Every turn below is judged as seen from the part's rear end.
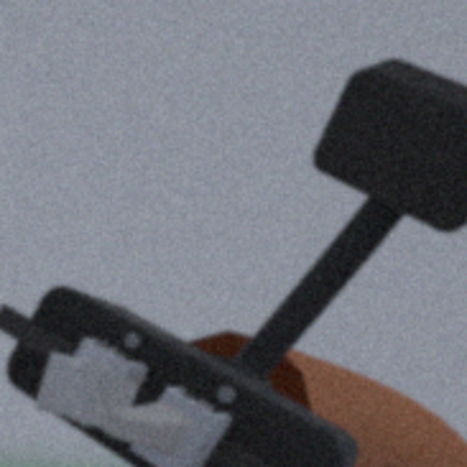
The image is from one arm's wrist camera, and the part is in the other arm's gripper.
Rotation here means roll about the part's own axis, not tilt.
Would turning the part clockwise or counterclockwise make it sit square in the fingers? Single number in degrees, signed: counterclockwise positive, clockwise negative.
16

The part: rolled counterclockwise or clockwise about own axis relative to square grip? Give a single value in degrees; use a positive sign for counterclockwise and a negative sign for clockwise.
-16
